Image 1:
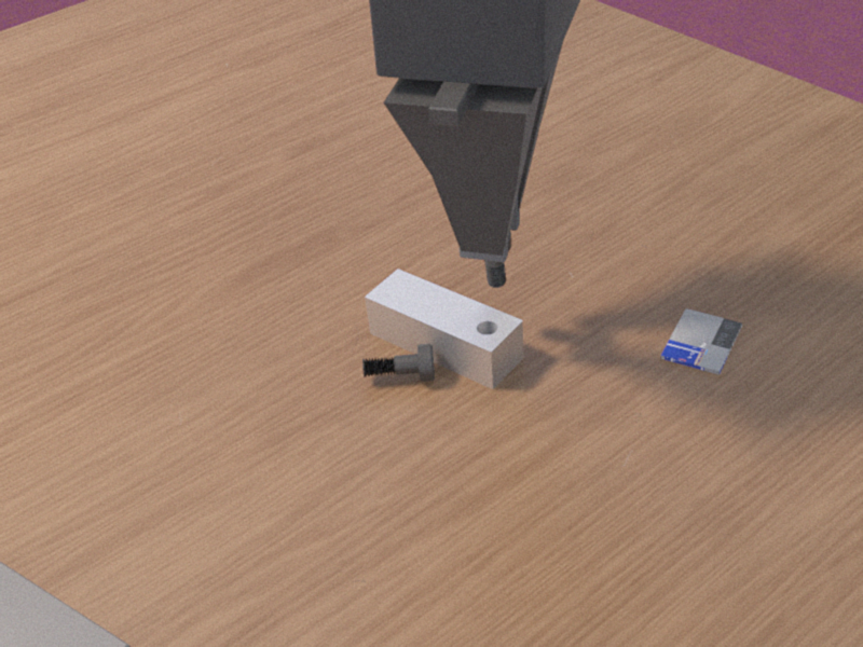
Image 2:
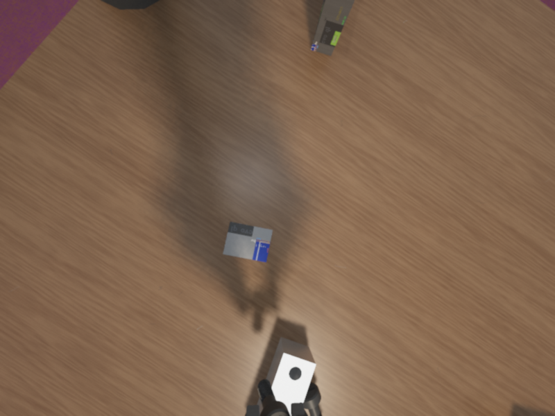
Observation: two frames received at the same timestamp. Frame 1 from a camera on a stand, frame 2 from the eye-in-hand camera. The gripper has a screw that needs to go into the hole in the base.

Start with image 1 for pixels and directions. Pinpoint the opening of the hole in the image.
(487, 327)
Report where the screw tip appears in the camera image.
(496, 281)
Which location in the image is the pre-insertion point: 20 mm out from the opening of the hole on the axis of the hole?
(485, 288)
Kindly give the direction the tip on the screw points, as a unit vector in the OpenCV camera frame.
[0.12, 0.60, 0.79]
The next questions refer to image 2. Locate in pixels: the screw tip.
(263, 385)
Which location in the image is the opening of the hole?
(295, 373)
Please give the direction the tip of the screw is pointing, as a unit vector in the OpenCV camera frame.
[-0.29, 0.08, 0.96]
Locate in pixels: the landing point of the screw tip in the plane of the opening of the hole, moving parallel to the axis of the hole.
(263, 376)
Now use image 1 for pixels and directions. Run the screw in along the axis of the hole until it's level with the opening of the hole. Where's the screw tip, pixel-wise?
(497, 296)
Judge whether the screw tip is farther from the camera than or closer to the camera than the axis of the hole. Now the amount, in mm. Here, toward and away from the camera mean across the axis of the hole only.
farther, 20 mm
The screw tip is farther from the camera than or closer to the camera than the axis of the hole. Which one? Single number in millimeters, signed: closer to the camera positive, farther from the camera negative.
-20
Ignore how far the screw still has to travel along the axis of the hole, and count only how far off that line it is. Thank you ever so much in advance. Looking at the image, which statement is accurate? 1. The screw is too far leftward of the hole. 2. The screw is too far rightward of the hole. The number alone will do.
2
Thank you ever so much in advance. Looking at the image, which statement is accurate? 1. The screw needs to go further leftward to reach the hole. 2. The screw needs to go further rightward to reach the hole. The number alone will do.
1
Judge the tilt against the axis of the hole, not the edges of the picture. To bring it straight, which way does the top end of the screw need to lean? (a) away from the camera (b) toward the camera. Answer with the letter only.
a
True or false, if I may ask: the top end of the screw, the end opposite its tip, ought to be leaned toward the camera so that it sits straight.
False
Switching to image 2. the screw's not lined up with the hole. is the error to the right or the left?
to the left
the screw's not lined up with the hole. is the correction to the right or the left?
to the right
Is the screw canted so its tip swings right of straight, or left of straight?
Left
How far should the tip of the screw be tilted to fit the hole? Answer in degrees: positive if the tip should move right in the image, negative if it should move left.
+12°
